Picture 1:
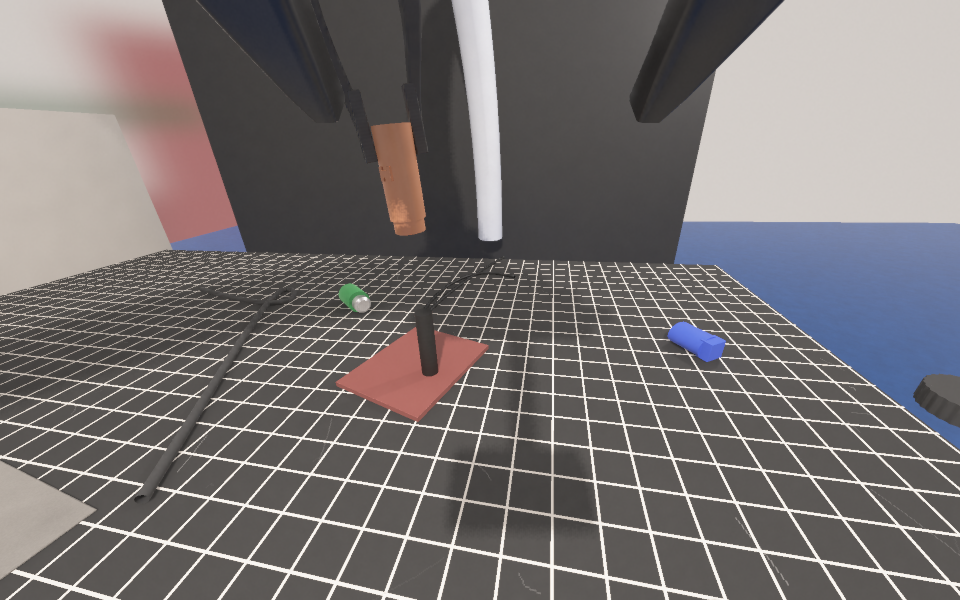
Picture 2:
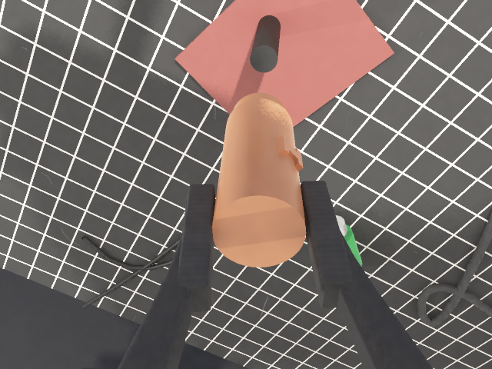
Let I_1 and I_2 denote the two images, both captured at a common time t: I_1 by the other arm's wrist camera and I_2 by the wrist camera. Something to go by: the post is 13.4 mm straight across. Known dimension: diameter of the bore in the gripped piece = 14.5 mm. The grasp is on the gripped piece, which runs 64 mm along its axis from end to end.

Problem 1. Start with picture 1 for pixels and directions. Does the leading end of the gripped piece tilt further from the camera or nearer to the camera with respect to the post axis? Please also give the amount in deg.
further, 1°

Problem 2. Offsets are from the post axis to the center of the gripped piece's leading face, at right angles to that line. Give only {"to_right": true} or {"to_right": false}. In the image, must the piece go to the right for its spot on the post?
{"to_right": true}

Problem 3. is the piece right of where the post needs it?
no

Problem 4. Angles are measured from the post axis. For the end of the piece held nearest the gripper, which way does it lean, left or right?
left

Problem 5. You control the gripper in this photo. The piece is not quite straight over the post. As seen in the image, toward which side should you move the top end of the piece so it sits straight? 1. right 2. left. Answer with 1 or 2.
1
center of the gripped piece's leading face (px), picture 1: (410, 231)
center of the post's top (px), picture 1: (423, 312)
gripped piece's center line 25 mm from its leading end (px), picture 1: (403, 193)
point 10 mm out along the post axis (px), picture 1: (421, 300)
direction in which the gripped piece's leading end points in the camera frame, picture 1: [0.09, 0.89, 0.44]
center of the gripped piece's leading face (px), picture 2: (259, 118)
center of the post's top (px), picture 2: (263, 59)
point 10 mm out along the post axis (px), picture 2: (262, 66)
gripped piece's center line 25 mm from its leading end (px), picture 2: (259, 153)
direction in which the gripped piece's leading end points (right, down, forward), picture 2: [0.03, -0.57, 0.82]
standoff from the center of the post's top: 61 mm
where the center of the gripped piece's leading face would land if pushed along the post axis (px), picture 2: (267, 60)
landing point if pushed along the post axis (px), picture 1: (420, 312)
